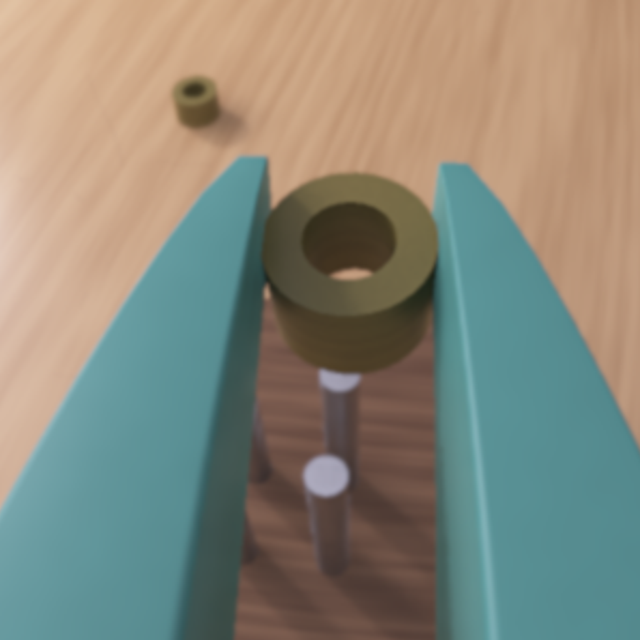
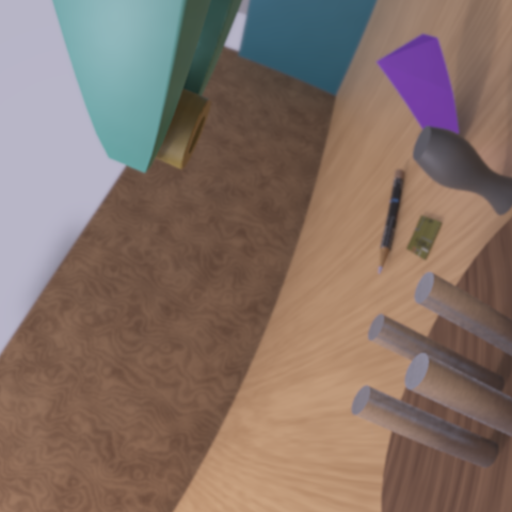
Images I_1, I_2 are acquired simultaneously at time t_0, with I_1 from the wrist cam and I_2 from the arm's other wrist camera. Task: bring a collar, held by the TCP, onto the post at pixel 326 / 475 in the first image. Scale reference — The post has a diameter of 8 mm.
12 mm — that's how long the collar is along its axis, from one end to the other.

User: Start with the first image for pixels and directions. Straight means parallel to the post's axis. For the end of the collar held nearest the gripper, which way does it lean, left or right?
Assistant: left
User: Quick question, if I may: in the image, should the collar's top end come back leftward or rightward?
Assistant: It should come back 2° rightward.
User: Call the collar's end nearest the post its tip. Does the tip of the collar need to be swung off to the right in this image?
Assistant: No.
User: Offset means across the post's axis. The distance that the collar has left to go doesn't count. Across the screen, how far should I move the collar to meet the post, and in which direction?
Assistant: 4.7 mm to the left
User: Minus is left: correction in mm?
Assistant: -4.7 mm
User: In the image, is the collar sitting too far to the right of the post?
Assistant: Yes
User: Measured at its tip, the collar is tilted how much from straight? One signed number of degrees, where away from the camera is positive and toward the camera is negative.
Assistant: +3°
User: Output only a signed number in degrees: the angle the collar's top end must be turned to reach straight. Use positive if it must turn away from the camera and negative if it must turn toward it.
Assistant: 3
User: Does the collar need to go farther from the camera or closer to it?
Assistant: Farther from the camera, by 7.7 mm.
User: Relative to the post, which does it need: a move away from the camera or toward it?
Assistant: away
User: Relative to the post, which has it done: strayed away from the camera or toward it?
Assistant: toward
